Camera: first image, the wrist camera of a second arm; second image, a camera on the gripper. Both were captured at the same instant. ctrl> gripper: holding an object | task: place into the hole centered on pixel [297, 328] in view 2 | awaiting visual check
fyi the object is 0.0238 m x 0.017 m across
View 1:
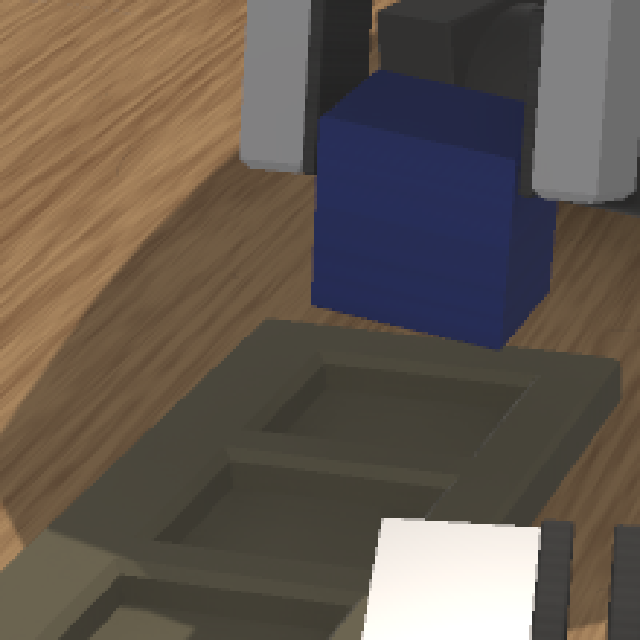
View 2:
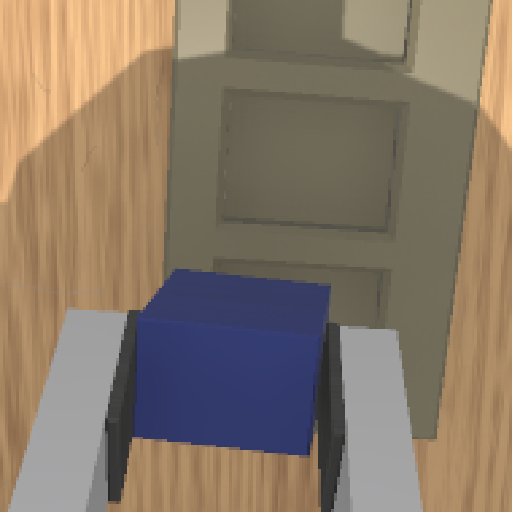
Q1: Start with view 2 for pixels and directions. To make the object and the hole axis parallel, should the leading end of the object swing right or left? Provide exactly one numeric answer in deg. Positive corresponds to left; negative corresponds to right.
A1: 7
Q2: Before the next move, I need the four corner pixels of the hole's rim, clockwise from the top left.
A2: (219, 264), (383, 275), (371, 389), (212, 380)
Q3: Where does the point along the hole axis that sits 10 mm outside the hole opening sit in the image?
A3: (299, 349)
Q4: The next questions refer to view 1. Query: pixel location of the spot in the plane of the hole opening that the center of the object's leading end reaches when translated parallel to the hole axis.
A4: (440, 428)
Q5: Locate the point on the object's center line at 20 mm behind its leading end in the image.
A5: (442, 148)
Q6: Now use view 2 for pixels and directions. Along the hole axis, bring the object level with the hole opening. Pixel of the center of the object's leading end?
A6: (250, 294)
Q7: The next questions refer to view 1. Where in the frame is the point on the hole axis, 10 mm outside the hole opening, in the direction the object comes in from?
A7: (387, 329)
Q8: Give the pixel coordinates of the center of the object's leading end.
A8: (432, 300)
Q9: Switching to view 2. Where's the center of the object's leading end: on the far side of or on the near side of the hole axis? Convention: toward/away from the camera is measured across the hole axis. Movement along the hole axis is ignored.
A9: Near side
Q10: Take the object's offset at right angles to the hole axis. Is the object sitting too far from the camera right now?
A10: No
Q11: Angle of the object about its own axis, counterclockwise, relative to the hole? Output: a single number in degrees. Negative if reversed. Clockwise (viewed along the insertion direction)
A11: 0
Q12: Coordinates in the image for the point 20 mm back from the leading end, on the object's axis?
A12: (229, 376)
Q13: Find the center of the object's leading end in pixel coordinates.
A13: (249, 329)
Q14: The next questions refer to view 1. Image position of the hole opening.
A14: (393, 401)
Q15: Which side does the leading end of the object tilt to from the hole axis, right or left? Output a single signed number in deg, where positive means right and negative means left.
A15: -7
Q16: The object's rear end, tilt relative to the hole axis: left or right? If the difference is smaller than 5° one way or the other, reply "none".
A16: Right
